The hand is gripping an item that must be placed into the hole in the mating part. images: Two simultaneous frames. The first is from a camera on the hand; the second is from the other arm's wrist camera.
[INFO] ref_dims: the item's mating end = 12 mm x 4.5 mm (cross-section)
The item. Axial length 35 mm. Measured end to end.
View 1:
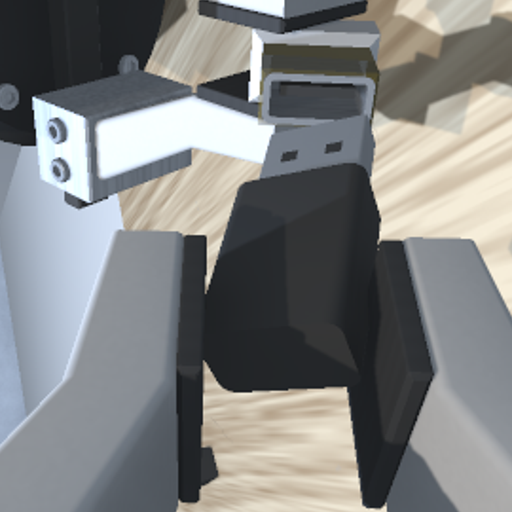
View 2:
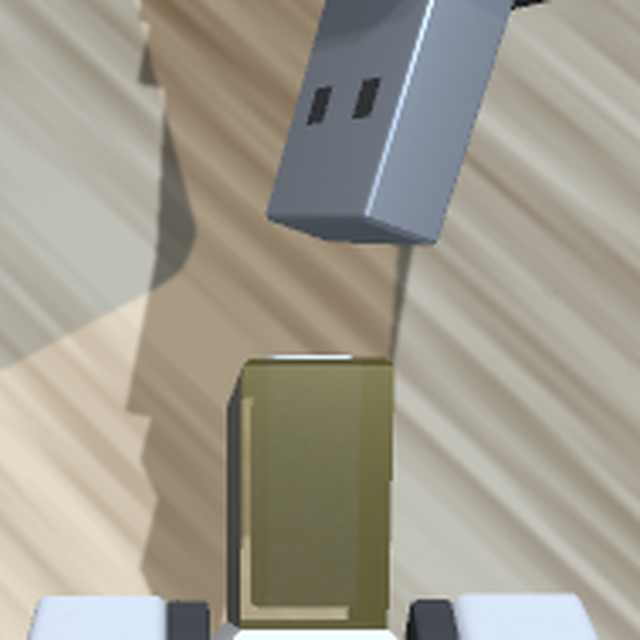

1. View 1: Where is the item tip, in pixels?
[322, 138]

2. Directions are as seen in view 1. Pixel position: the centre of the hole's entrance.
[317, 100]

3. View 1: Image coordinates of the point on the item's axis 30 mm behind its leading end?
[284, 323]

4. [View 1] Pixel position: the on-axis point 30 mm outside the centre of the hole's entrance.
[332, 200]

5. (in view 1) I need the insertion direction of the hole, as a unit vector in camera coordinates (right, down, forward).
[0.08, -0.56, 0.82]

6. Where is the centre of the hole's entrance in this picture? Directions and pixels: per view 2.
[302, 379]

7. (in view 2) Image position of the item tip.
[344, 232]

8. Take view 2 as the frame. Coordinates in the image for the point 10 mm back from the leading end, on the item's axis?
[406, 26]

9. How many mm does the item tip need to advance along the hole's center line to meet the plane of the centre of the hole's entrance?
7.5 mm

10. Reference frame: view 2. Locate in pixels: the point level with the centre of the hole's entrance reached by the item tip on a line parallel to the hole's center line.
[341, 380]

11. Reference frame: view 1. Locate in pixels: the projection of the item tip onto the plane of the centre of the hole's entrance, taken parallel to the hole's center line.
[319, 117]

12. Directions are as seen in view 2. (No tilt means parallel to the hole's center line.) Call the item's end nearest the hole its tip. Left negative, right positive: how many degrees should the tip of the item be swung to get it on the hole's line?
17°

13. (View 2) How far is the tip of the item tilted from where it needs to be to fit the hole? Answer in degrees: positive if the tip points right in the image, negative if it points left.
-17°

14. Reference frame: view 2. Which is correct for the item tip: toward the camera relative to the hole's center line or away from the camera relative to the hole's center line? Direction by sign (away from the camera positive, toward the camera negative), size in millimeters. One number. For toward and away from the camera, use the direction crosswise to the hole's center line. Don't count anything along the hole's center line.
0.8

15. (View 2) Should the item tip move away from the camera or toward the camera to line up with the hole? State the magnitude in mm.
toward, 0.8 mm

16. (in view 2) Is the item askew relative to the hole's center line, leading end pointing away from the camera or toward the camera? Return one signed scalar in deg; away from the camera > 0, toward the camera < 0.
7

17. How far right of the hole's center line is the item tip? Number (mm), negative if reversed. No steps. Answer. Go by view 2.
2.1

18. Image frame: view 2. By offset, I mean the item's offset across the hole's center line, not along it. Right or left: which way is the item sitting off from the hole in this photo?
right

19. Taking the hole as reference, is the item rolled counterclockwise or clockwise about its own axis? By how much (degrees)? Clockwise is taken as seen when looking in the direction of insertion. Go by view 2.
counterclockwise, 22°

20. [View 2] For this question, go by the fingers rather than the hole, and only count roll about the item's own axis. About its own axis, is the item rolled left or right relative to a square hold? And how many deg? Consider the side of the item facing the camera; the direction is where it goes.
right, 23°
